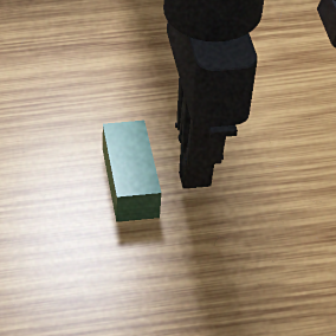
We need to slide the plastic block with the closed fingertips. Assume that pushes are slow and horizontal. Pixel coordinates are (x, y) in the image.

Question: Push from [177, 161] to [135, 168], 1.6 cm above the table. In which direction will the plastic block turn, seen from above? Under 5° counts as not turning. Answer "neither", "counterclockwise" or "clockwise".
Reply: neither
